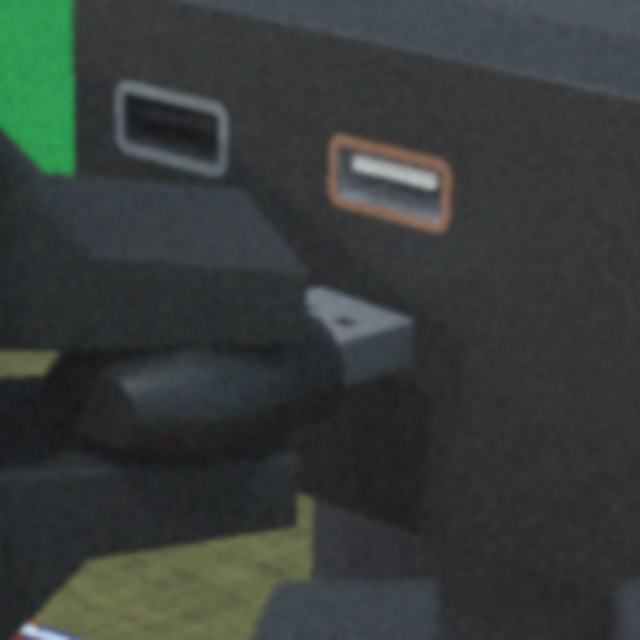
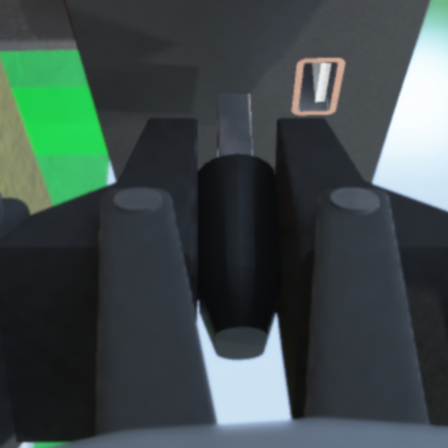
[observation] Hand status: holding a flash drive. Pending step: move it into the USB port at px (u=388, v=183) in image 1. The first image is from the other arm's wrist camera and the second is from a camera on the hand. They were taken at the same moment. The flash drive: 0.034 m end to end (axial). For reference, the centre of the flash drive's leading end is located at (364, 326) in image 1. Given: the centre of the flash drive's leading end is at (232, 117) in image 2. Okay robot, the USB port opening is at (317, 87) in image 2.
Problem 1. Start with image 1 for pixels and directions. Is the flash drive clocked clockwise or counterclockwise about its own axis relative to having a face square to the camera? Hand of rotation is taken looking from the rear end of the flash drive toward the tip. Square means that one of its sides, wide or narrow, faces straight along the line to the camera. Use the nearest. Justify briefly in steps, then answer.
Across its tip, its midline runs from (363, 349) to (366, 302)
Square to the camera, that would run from (371, 350) to (358, 302)
So it's rolled about 26° clockwise
Final answer: clockwise
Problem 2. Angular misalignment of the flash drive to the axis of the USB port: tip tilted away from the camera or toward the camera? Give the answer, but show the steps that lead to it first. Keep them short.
If it were straight, the flash drive would be seen about 42° from end-on
It's seen about 45° from end-on
Its rear end leans 45 - 42 = 3° away from the camera, so its tip points toward the camera
Final answer: toward
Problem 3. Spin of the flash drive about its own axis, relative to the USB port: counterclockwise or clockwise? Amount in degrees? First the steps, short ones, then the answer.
Across its tip, its midline runs from (363, 349) to (366, 302)
Matched to the USB port, that would run from (363, 349) to (365, 302)
So it's rolled about 2° clockwise
Final answer: 2 degrees clockwise
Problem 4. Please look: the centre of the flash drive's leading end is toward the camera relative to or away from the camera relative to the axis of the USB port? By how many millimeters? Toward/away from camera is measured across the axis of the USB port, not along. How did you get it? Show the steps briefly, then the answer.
Image 1: tip at (364, 326), USB port at (388, 183)
Image 2: tip at (232, 117), USB port at (317, 87)
Let g be the gap along the axis, d the offset away from image 1's camera, and s the offset downward in image 1
s ≈ 11.7 mm
In image 1 it looks 5.6 mm out along the axis: 0.65 g + 0.76 d - 0.03 s = 5.6
In image 2 it looks 3.1 mm out along the axis: 0.82 g - 0.55 d + 0.17 s = 3.1
Solving: g = 4.2 mm, d = 4.2 mm
Final answer: 4.2 mm away
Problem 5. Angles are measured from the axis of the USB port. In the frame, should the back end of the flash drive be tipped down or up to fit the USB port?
down
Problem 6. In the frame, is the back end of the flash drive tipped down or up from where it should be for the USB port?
up
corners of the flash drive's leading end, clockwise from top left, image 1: (318, 286), (415, 319), (411, 367), (316, 332)
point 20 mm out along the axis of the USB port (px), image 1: (242, 224)
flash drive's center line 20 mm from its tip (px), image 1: (208, 370)
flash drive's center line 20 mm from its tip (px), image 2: (236, 242)
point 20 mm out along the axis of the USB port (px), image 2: (327, 211)
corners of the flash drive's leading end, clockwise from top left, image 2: (217, 92), (249, 91), (246, 141), (216, 141)
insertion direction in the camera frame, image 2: [0.00, -0.87, 0.49]
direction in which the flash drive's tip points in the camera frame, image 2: [-0.01, -0.84, 0.54]
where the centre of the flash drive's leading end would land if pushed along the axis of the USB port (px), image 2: (232, 93)
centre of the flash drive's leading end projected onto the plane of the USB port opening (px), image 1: (393, 316)
